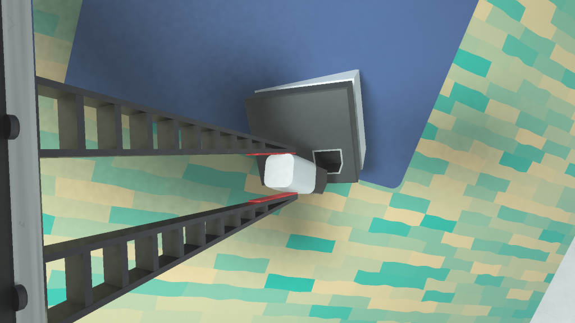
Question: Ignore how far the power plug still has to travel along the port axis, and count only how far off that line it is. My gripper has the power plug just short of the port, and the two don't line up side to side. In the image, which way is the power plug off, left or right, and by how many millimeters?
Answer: Left, 2 mm
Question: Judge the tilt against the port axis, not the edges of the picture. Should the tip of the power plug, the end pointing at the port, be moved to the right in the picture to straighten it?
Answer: No
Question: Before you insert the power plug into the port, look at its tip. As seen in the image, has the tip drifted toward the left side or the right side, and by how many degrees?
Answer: The right side, 30 degrees
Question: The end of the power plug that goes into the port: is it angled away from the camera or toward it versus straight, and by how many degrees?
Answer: Away from the camera, 25°
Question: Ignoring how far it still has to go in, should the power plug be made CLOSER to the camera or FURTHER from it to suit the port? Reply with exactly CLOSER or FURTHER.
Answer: CLOSER
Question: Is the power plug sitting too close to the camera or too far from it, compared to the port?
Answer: Too far
